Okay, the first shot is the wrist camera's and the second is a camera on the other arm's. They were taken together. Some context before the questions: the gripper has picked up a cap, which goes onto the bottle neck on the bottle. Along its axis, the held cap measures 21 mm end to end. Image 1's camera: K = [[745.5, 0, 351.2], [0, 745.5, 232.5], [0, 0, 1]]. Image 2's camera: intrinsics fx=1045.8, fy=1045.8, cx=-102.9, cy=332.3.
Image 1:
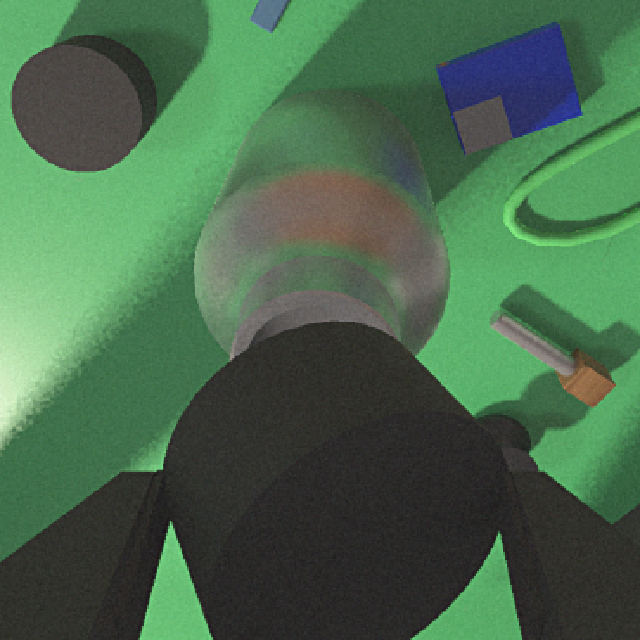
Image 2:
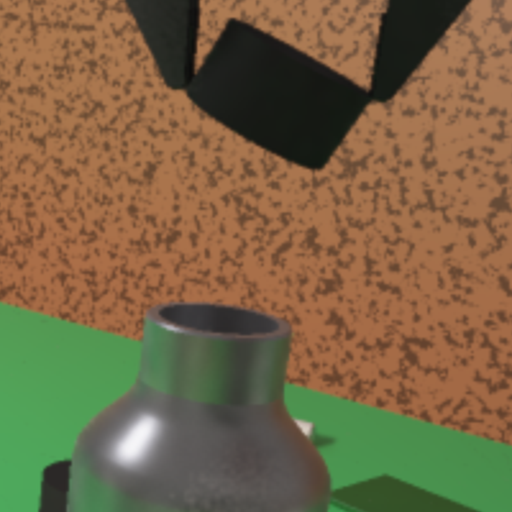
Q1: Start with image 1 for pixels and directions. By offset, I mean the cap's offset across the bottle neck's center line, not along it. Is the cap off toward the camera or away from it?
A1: toward
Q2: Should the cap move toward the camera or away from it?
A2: away
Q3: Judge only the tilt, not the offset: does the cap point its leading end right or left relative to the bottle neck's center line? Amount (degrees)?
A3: Left, 26°
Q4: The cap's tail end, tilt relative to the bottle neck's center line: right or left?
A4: Right
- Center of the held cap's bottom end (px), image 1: (303, 444)
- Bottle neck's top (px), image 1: (316, 368)
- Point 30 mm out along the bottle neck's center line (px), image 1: (309, 465)
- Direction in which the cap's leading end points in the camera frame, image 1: [-0.44, -0.39, 0.81]
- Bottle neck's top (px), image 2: (218, 318)
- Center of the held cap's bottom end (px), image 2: (252, 130)
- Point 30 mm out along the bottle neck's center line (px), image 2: (233, 203)
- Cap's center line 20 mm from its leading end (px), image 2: (298, 60)
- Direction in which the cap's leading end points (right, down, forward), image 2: [-0.42, 0.79, 0.44]
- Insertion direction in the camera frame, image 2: [-0.05, 0.96, 0.27]
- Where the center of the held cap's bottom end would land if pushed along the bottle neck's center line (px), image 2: (228, 304)
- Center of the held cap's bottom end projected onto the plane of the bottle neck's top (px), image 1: (316, 291)
